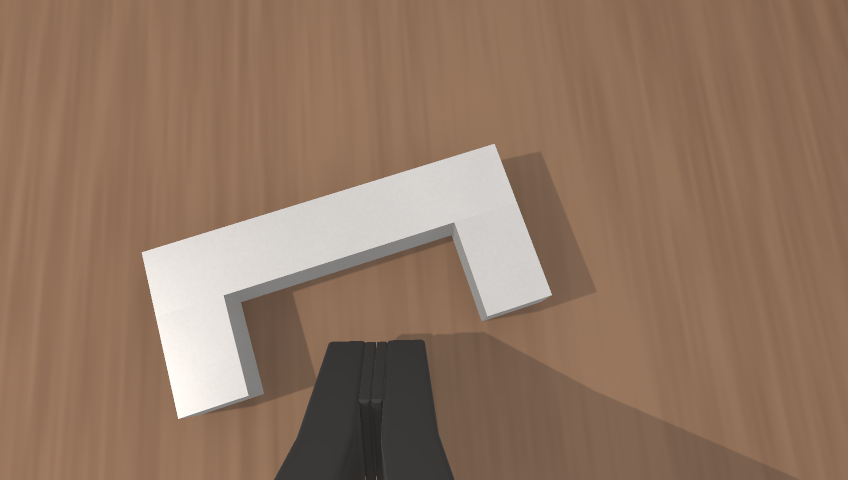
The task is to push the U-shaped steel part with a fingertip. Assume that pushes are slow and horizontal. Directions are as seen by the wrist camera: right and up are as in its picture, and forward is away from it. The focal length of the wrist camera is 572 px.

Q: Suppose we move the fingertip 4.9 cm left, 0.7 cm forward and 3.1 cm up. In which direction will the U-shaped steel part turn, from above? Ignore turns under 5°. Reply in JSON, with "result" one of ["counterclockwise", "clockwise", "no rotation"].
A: {"result": "clockwise"}

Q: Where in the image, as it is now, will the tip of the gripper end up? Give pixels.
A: [178, 245]

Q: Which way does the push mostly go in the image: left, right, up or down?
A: left
